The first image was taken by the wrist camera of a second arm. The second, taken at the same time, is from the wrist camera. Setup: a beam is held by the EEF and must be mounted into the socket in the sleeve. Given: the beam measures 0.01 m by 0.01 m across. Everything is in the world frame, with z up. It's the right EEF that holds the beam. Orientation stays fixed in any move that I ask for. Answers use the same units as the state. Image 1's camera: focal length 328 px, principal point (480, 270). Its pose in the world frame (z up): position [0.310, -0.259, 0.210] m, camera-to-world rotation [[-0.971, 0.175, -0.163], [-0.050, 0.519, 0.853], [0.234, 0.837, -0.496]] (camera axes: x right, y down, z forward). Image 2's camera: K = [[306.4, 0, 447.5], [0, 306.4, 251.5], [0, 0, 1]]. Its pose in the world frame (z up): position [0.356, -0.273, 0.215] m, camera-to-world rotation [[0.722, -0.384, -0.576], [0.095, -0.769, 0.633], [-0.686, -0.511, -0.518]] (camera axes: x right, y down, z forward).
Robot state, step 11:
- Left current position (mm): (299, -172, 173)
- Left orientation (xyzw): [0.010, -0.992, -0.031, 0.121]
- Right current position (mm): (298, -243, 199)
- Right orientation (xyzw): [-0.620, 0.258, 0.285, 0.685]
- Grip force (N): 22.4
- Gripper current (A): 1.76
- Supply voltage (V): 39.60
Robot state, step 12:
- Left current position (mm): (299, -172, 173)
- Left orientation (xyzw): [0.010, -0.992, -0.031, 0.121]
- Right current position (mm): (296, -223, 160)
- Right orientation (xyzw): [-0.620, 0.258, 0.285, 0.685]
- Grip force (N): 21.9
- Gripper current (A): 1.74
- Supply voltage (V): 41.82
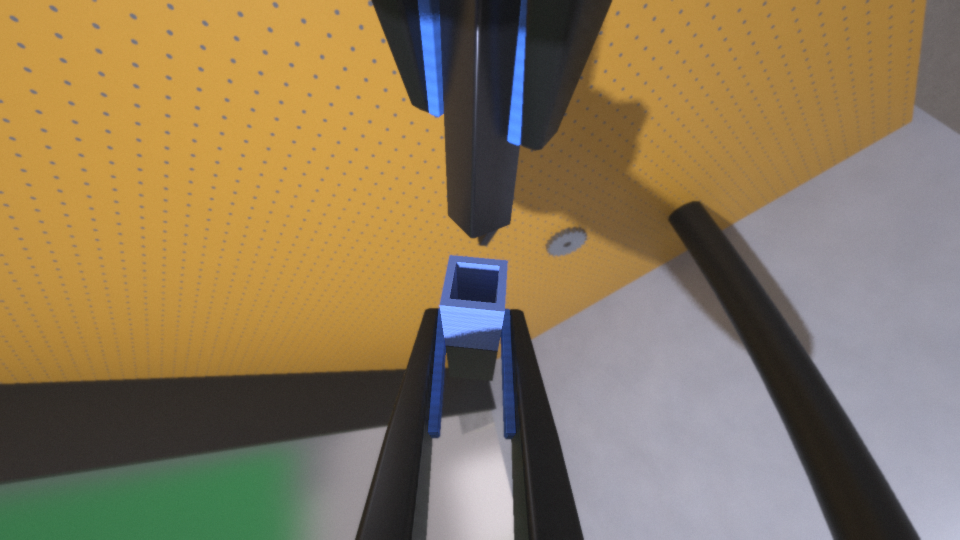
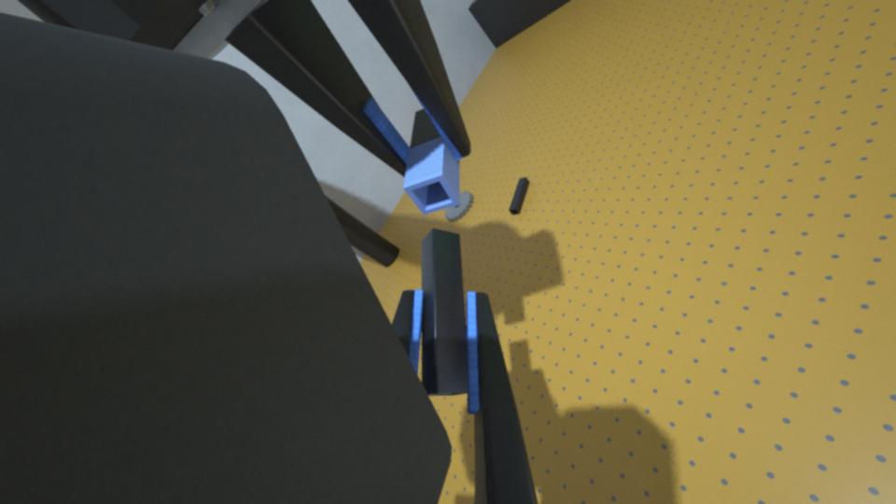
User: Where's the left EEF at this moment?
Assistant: (299, -172, 173)
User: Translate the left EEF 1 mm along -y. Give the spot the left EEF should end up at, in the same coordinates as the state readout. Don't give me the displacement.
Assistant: (299, -173, 173)
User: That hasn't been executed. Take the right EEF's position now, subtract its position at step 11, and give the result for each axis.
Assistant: (-2, 20, -39)
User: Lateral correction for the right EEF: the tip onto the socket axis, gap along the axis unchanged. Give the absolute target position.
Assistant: (298, -224, 167)
